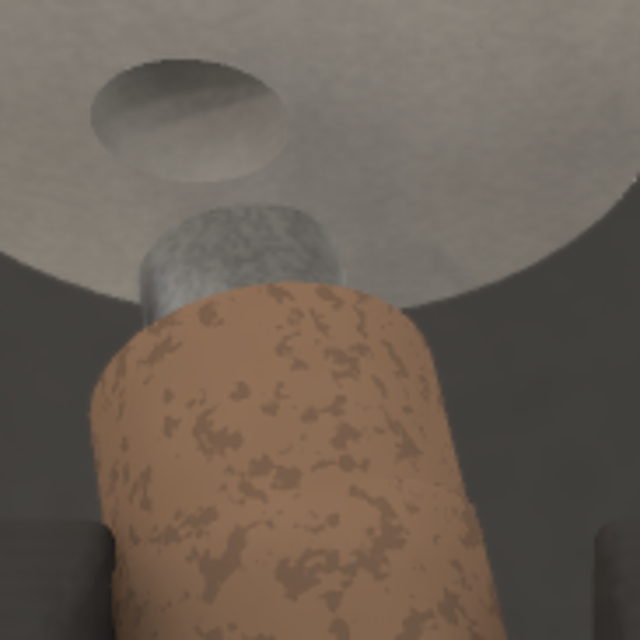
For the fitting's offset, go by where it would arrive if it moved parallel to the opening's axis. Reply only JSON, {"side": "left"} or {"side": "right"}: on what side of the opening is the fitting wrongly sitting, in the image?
{"side": "right"}
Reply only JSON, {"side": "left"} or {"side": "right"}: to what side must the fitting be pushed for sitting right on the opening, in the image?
{"side": "left"}
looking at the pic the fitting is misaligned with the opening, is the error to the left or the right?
to the right
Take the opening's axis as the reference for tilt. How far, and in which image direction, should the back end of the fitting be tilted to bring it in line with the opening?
12° to the left
